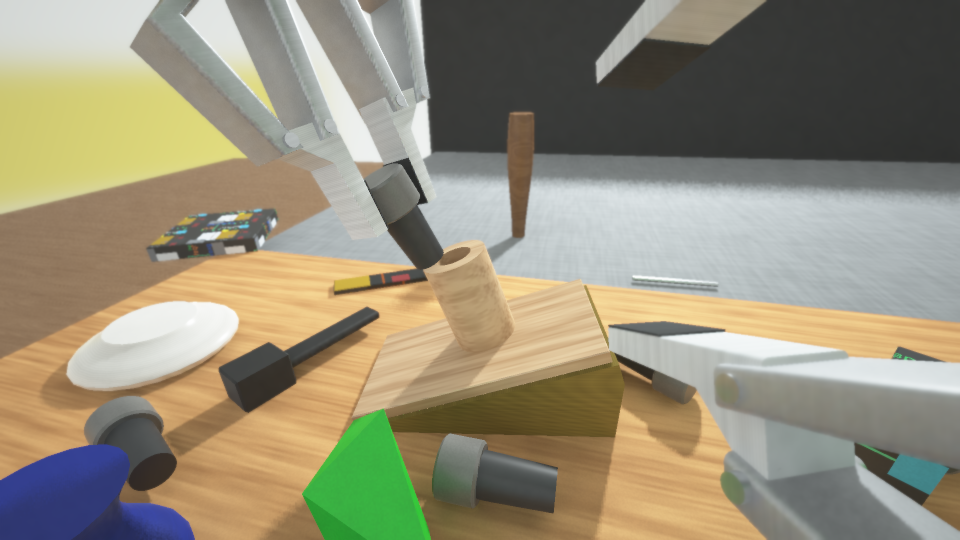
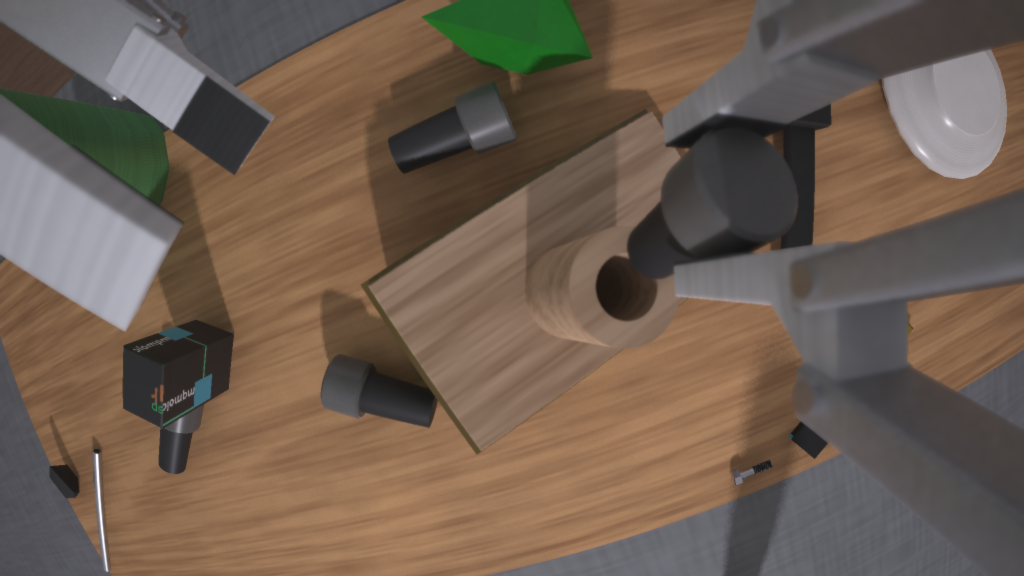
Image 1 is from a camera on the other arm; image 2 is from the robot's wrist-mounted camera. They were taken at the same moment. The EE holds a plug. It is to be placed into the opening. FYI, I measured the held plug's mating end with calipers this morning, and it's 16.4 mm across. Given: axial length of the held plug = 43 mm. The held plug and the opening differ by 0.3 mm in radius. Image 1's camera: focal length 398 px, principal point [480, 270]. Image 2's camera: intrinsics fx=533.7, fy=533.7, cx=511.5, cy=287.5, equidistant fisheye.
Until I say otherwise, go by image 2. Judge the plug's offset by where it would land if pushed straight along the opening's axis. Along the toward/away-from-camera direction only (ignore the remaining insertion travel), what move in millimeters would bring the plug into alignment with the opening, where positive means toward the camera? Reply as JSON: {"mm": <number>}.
{"mm": 7}
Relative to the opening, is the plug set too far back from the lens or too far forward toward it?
Too far back from the lens, 7 mm.
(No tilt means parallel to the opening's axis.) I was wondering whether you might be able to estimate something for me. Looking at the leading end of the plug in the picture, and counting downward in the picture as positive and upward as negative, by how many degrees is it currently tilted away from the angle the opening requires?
+12°
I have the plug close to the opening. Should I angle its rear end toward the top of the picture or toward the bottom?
Bottom
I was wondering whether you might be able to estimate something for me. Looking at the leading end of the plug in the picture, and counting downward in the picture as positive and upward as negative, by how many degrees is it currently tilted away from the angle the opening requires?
+12°
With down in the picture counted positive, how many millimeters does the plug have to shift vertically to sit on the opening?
8 mm
